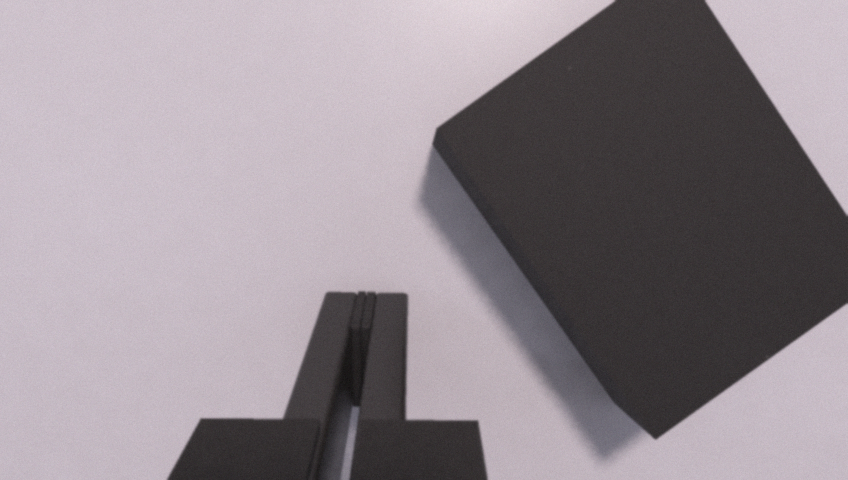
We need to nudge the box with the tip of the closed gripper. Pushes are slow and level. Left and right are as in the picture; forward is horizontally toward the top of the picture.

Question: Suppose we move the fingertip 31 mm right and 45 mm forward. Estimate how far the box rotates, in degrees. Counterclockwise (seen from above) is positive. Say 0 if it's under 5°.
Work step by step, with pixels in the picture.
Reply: The push goes from (367, 329) to (493, 145).
In the picture, it goes mostly up.
The center of mass is at (641, 204). Projected to the push's height, it's at (630, 205).
The push's line passes left of the center of mass.
Pushing up, left of the center of mass, turns it clockwise.
Answer: -24

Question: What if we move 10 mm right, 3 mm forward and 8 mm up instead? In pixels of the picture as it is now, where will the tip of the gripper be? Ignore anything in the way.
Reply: (410, 324)

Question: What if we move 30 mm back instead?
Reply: (368, 450)
